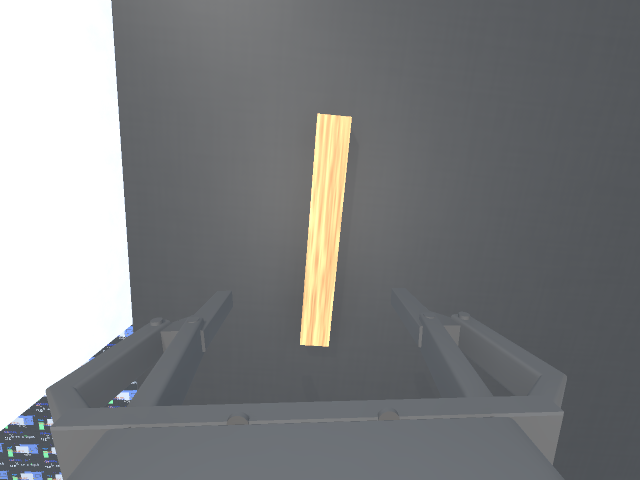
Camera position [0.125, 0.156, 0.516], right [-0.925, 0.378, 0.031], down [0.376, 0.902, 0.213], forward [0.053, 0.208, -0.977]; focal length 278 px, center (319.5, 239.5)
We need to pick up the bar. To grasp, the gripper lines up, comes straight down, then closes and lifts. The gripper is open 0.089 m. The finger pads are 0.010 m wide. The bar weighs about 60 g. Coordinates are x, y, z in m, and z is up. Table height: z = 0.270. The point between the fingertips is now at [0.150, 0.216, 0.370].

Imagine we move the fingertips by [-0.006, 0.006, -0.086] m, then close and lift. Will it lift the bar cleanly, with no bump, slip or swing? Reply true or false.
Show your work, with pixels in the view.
Open fingertips: [269, 260] and [372, 259]
Their height above the table: 0.014 m
Way in: clear.
The fingers overlap it by 0.005 m from their tips.
Width at the pads: 0.026 m
Once gripped, the pads press on it about 5° from head-on.
Weight: about 60 g
Center of mass: [323, 238], 0.018 m horizontally from the middle of where it's gripped
The pads can hold that.
Answer: true

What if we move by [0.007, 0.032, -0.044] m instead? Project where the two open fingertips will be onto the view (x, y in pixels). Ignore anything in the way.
[259, 315] and [379, 312]

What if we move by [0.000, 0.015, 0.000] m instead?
[244, 321] and [399, 318]

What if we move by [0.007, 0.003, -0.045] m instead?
[243, 279] and [366, 277]

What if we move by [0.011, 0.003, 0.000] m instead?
[217, 310] and [375, 308]

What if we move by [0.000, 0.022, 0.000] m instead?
[249, 331] and [403, 328]

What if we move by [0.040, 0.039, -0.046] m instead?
[223, 336] and [341, 334]

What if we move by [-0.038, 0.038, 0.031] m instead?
[322, 366] and [508, 361]

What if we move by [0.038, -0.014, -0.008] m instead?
[167, 296] and [320, 293]
